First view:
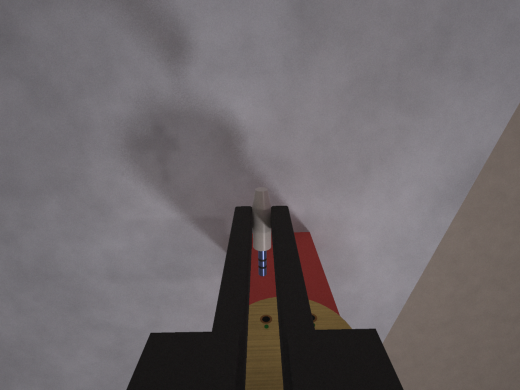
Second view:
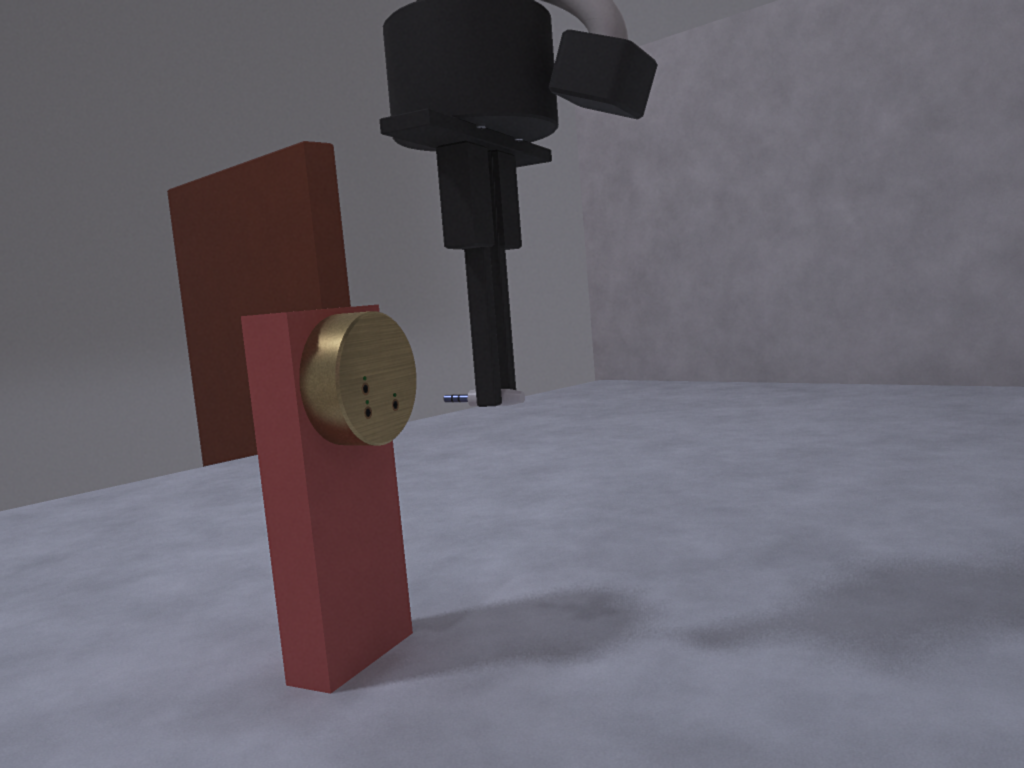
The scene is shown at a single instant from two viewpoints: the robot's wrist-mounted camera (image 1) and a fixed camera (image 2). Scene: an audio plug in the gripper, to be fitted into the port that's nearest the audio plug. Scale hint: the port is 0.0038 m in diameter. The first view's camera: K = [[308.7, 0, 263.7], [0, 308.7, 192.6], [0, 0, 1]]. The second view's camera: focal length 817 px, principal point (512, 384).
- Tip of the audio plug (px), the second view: (444, 398)
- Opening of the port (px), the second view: (395, 404)
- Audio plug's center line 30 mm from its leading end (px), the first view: (261, 211)
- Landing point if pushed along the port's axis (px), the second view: (396, 399)
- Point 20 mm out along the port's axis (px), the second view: (431, 404)
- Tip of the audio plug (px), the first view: (262, 274)
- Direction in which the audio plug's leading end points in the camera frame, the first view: [0.01, 0.94, 0.35]
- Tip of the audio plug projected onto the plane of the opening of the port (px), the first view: (263, 322)
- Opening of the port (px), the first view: (266, 319)
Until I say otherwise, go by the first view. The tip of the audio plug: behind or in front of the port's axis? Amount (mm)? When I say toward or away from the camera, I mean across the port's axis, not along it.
In front, 2.3 mm
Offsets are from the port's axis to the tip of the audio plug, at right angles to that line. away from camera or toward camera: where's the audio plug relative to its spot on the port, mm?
toward camera, 2.3 mm
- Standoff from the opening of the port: 26.3 mm
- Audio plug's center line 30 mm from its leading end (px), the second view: (503, 397)
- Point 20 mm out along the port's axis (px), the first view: (265, 283)
